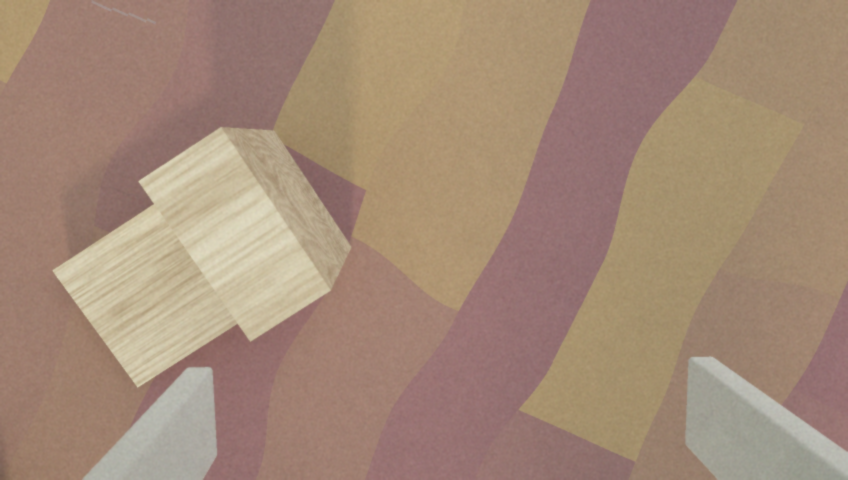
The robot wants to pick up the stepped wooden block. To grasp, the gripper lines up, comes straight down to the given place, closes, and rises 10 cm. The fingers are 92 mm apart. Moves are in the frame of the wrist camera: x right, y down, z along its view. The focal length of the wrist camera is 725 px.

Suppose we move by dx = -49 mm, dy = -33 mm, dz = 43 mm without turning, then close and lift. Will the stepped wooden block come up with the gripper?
Yes.

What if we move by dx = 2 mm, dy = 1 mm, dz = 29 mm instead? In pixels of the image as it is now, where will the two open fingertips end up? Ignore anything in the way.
(260, 385) and (651, 377)

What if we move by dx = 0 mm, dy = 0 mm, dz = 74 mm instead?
(287, 352) and (596, 346)

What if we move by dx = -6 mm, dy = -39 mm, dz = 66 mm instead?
(262, 220) and (584, 215)

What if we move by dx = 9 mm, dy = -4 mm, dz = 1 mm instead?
(262, 389) and (730, 379)

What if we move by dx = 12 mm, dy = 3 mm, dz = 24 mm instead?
(300, 401) and (702, 392)

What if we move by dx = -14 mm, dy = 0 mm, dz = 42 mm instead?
(206, 370) and (570, 363)

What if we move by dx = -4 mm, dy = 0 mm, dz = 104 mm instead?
(292, 338) and (564, 333)
